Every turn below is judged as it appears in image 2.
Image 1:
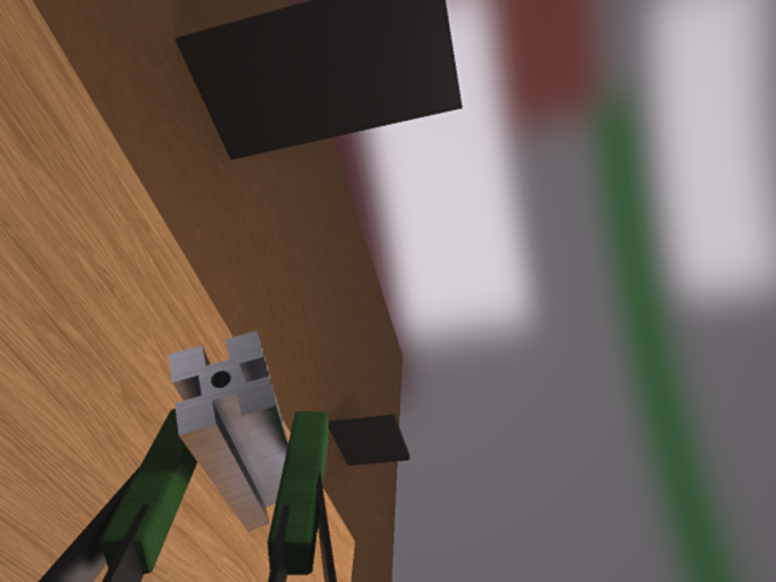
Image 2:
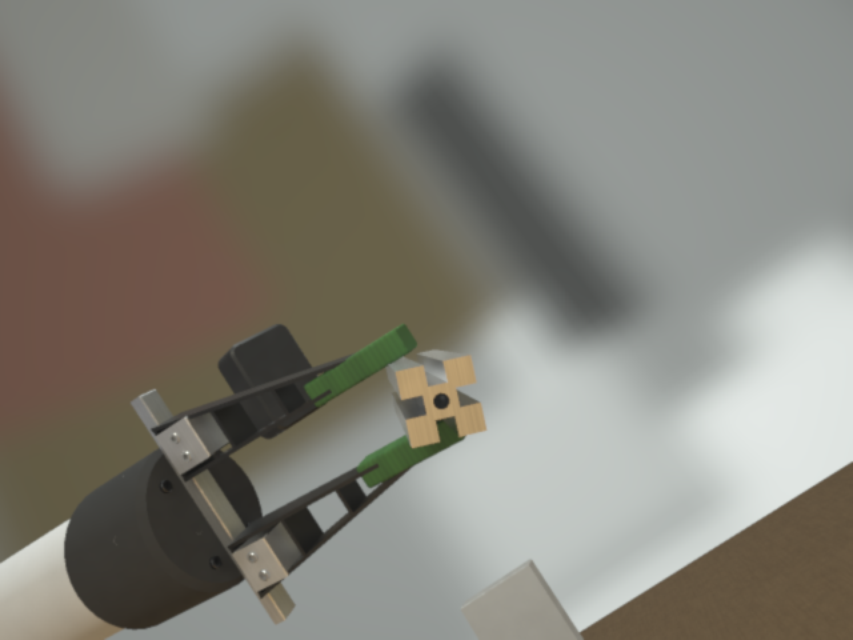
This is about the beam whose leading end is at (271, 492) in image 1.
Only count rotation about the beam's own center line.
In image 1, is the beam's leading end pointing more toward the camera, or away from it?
Away

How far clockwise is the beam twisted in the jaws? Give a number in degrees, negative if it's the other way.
20.2

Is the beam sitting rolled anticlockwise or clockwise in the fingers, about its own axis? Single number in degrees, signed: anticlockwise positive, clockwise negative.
-20.2
